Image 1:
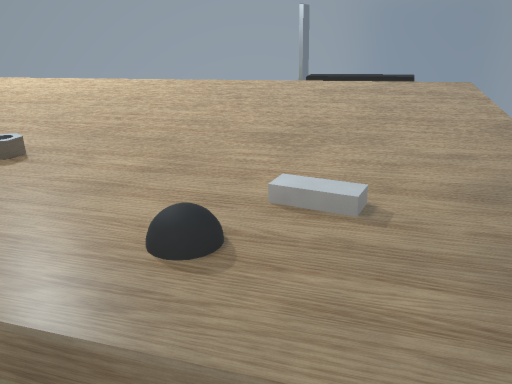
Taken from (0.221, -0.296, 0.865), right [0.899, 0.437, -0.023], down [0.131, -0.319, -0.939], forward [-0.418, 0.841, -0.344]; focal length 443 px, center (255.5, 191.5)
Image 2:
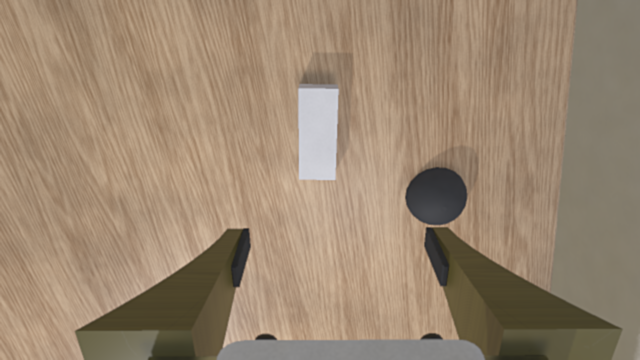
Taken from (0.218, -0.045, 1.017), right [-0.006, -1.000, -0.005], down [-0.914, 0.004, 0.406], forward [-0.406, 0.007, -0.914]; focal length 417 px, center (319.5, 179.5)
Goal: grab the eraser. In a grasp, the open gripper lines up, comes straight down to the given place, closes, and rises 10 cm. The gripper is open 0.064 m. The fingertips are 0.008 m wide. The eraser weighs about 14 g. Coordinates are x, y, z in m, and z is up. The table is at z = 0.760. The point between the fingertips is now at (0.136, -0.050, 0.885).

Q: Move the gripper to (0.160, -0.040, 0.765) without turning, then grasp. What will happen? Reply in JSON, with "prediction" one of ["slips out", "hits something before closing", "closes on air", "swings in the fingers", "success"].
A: {"prediction": "success"}
